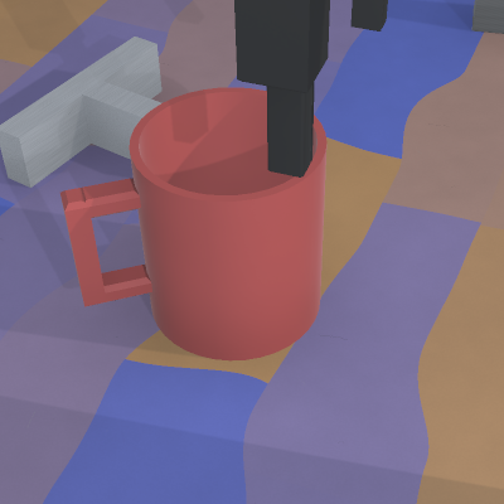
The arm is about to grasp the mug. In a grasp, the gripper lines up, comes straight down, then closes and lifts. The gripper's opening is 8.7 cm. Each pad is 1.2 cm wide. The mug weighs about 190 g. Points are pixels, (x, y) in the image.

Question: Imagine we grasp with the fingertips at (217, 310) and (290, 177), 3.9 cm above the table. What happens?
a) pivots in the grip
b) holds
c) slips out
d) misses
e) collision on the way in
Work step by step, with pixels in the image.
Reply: Way in: clear.
The fingers overlap it by 4.5 cm from their tips.
Width at the pads: 7.2 cm
Once gripped, the pads press on it about 10° from head-on.
Weight: about 190 g
Center of mass: (218, 239), 1.7 cm horizontally from the middle of where it's gripped
The pads can hold that.
Answer: b
